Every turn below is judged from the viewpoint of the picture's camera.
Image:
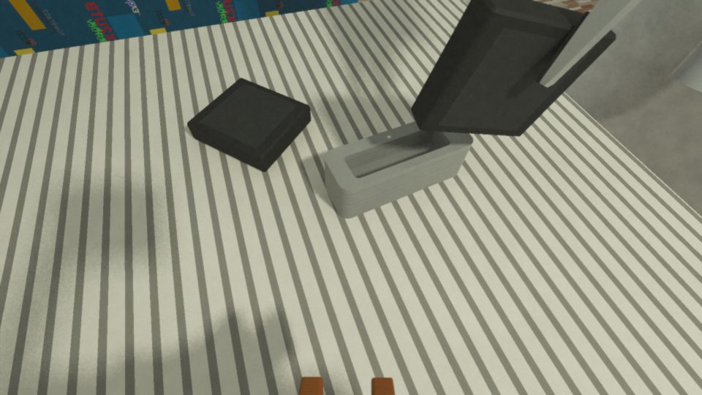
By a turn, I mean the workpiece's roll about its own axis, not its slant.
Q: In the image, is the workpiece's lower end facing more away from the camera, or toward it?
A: away
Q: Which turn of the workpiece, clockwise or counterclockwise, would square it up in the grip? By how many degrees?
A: counterclockwise, 22.2°
